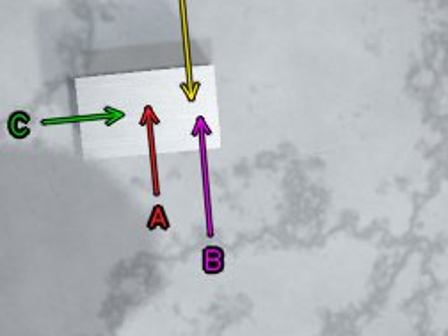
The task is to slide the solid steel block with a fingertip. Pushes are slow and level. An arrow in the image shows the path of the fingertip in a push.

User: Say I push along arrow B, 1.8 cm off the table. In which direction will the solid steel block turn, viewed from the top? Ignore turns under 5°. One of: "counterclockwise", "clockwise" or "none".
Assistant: counterclockwise

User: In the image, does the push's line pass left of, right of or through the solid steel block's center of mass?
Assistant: Right of it

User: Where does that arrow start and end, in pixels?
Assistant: From (210, 234) to (200, 119)
